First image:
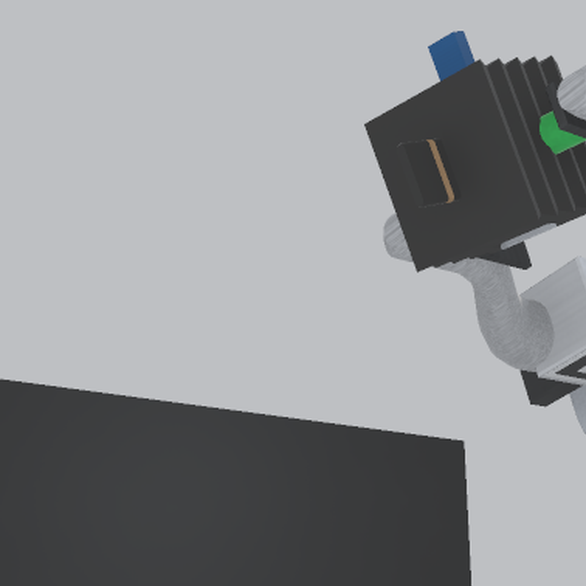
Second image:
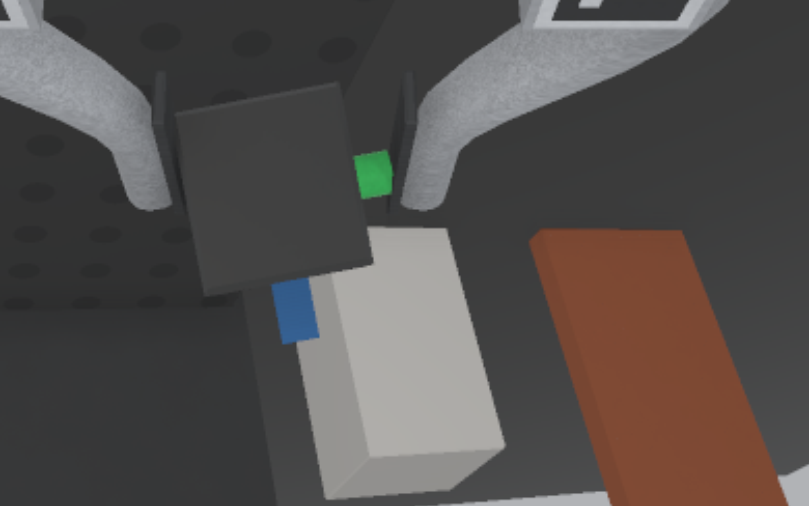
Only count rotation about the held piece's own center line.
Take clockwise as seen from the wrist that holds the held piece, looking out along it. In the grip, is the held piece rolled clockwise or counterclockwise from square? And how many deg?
11° counterclockwise

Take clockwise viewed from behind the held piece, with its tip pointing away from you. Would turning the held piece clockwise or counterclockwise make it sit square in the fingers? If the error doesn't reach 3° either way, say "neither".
Clockwise
